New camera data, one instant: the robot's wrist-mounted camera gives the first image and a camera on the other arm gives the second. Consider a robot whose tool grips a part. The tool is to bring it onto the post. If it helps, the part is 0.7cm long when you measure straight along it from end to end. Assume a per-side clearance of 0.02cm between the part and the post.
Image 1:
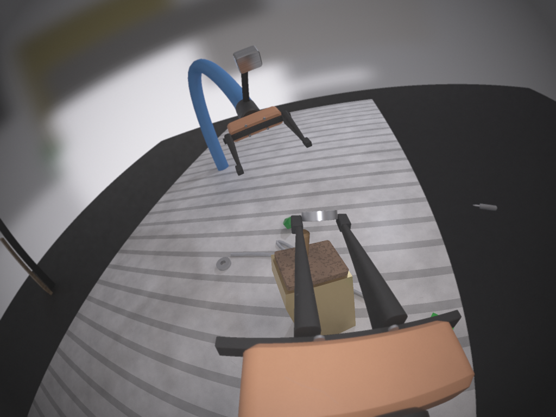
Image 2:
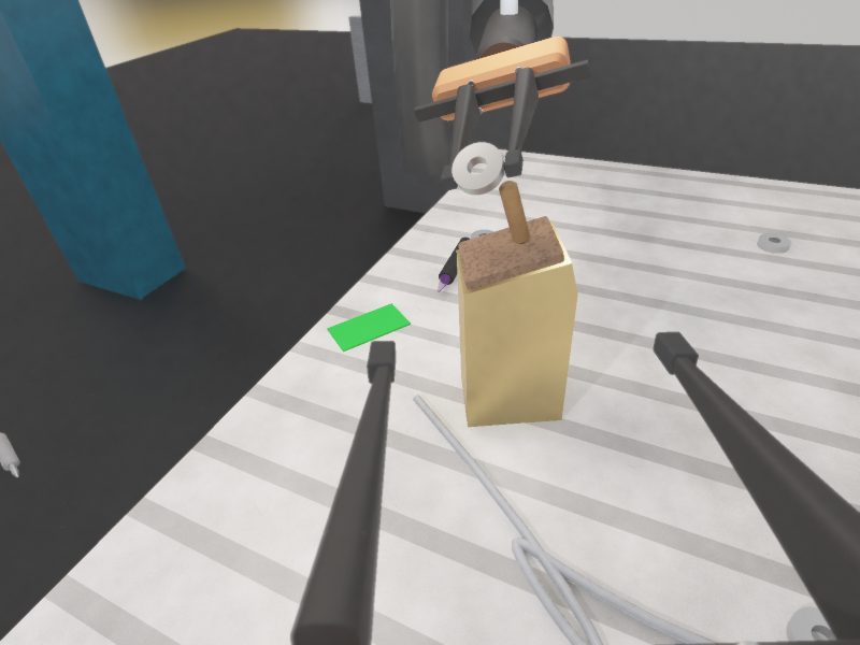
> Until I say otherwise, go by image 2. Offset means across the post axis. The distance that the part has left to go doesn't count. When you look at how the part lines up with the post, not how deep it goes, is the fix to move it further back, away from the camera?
No
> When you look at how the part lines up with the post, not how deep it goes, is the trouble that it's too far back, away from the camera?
Yes
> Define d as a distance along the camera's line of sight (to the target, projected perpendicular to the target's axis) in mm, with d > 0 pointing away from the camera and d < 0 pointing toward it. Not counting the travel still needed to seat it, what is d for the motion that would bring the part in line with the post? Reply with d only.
-2.4
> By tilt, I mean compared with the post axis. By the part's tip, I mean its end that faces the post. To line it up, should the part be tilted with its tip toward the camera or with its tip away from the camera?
Tilt it 32.9° with its tip toward the camera.
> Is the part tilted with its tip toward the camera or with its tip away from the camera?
It's tilted 32.9° with its tip away from the camera.
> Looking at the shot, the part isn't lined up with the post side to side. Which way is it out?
Left
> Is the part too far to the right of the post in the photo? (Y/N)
N
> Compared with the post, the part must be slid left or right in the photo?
Right
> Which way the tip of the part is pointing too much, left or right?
It points too much to the right.
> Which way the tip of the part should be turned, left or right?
It should be turned to the left.
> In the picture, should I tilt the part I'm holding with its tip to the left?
Yes
